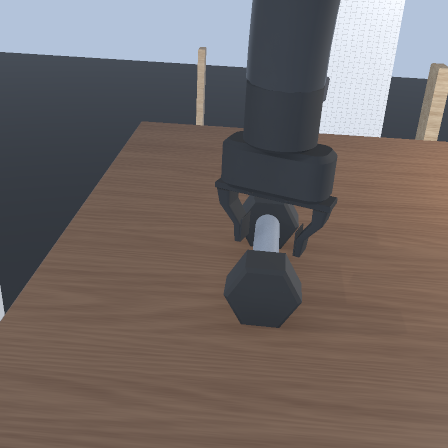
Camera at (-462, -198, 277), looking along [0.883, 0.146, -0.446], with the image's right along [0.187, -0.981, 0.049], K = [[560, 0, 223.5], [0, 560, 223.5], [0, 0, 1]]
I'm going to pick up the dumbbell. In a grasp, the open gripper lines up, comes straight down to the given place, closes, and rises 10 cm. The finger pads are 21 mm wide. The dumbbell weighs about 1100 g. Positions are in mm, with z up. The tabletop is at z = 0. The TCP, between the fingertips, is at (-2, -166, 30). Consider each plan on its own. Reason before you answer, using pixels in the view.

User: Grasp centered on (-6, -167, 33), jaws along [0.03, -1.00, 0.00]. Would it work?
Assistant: Open fingertips: (243, 240) and (298, 246)
Their height above the table: 33 mm
Way in: clear.
The fingers overlap it by 6 mm from their tips.
They meet a corner or a slope.
That's too steep for friction to hold.
Answer: No

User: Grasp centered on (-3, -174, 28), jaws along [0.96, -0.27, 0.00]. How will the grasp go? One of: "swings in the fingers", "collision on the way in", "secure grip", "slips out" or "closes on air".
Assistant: Open fingertips: (267, 260) and (287, 237)
Their height above the table: 28 mm
Way in: a finger hits the dumbbell at (266, 248).
Answer: collision on the way in

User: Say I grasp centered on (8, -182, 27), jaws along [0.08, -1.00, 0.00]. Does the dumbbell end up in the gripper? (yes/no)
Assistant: Open fingertips: (260, 241) and (314, 246)
Their height above the table: 27 mm
Way in: a finger hits the dumbbell at (261, 227).
Answer: no
